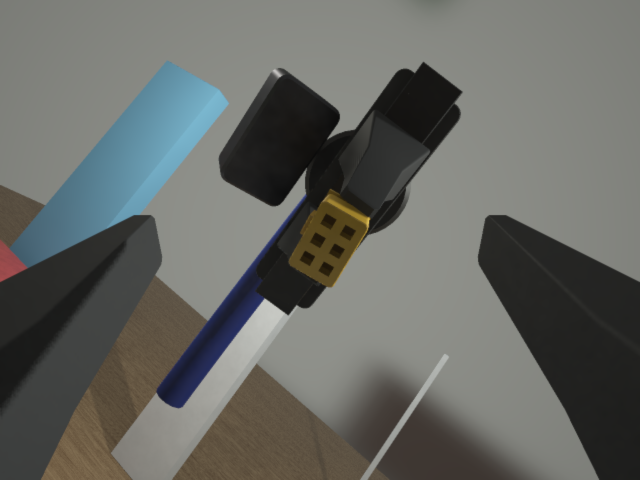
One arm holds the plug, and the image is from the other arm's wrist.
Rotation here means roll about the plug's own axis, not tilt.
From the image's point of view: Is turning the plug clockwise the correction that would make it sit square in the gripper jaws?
Yes

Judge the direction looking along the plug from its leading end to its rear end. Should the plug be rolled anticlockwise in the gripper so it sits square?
No
